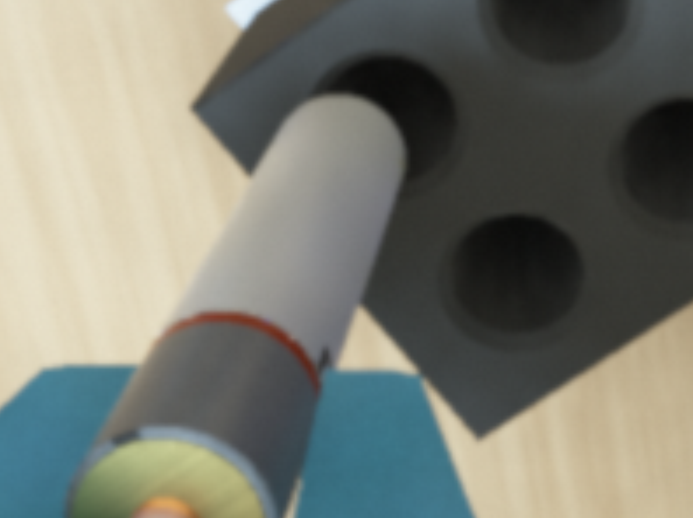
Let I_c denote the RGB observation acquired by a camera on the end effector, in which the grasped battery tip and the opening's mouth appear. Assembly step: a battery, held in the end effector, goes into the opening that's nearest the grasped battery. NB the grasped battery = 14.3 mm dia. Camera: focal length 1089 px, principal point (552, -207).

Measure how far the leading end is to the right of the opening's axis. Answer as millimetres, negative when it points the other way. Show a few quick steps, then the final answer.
Leading end at (341, 154), opening at (386, 126)
Gap along the axis ≈ 6.7 mm
Pushed straight in, it lands at (352, 125)
Its miss has a component of 33.2 px left
Scale that way ≈ 8.59 px/mm
Offset = 33.2 / 8.59 = 3.9 mm
=> -3.9

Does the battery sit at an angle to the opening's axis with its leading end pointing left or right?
Right

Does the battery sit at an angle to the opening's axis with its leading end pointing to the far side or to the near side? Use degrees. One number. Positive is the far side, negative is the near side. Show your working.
If it were straight, the battery would be seen about 31° from end-on
It's seen about 30° from end-on
Its back end leans 31 - 30 = 1° to the near side, so its leading end points to the far side
=> 1
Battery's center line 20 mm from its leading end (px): (292, 260)
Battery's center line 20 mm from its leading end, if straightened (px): (300, 266)
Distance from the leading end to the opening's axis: 4.0 mm
